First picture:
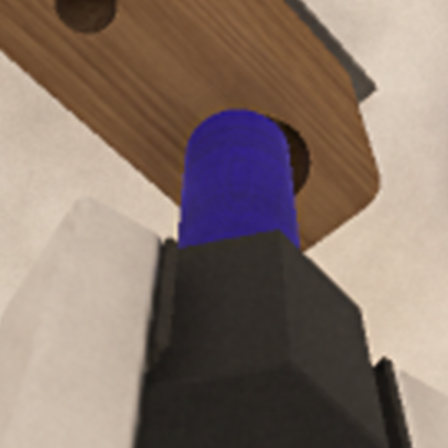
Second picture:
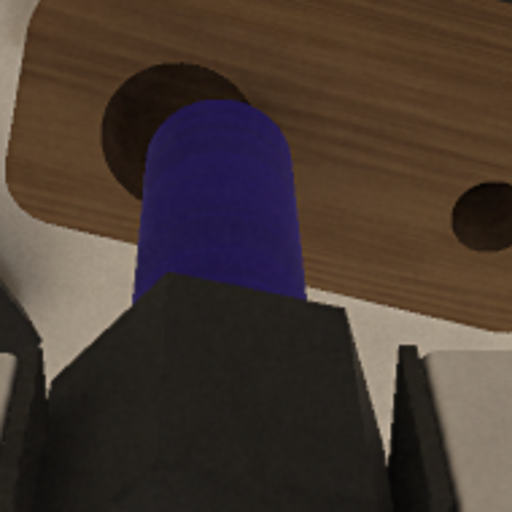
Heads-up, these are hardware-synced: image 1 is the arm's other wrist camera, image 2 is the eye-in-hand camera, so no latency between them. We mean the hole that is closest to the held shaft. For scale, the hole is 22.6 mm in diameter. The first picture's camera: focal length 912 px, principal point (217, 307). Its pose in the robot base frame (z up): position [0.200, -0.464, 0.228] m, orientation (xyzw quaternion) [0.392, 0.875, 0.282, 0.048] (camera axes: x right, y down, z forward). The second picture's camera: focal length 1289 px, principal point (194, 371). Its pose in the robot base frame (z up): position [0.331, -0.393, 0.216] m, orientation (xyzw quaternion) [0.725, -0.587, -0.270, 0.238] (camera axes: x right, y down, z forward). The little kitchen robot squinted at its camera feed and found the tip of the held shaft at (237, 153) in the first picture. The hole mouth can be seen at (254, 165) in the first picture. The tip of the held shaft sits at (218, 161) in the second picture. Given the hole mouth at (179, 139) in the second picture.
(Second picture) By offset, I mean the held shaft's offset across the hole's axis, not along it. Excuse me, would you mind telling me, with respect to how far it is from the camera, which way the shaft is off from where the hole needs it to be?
Too far from the camera
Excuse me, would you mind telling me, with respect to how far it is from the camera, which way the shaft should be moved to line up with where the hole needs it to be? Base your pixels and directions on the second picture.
Nearer the camera
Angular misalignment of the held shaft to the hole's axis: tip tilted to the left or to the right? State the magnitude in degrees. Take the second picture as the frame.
4.0° left
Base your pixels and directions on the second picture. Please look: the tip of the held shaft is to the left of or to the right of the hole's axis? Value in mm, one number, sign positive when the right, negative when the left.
6
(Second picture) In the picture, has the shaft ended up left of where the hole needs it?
No
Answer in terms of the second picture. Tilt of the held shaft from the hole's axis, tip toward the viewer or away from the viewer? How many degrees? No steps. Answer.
1.5° toward
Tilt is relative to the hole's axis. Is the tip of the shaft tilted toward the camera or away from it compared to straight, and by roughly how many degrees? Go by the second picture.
Toward the camera, 1.5°
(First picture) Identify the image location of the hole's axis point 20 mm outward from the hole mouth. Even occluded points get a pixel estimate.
(260, 219)
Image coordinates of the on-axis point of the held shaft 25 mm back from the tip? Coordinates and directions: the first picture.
(237, 214)
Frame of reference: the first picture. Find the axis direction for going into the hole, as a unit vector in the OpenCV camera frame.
[-0.02, -0.63, 0.78]
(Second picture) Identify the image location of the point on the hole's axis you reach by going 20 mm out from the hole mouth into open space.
(166, 200)
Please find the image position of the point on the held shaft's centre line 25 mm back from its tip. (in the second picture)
(219, 249)
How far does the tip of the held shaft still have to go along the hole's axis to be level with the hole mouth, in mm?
3 mm
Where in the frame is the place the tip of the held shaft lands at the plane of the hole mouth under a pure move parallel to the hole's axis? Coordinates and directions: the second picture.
(220, 152)
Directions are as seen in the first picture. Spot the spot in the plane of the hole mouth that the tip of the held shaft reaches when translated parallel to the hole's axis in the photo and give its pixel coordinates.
(236, 145)
